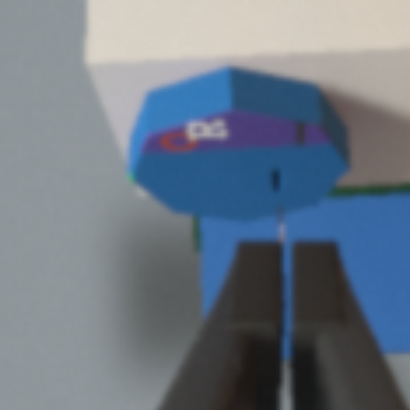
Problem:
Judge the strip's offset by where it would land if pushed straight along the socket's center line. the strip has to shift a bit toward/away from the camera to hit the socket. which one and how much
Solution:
away, 3 mm
